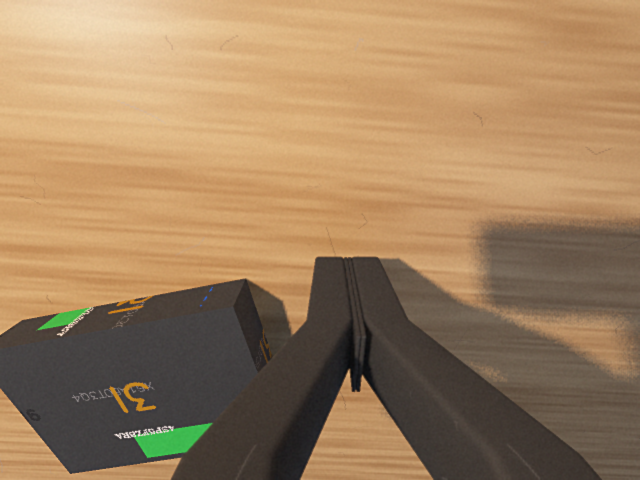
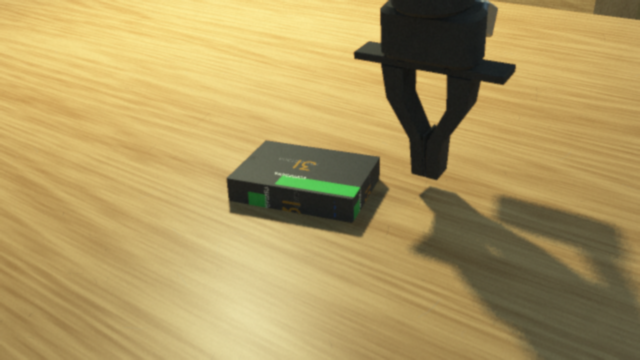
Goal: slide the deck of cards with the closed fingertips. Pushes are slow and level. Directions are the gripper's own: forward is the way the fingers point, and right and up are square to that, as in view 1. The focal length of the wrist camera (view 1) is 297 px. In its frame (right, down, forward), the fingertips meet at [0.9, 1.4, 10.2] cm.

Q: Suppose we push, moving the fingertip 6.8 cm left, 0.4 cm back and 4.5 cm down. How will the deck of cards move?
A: It slides along with almost no turn.
